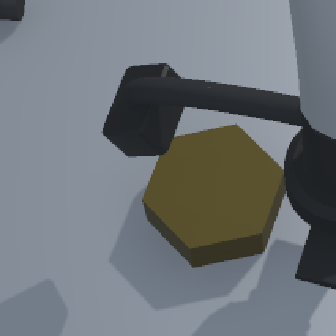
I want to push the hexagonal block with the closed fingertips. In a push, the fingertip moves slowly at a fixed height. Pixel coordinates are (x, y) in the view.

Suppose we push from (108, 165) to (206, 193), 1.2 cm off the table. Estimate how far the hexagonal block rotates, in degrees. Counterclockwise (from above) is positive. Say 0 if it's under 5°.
0
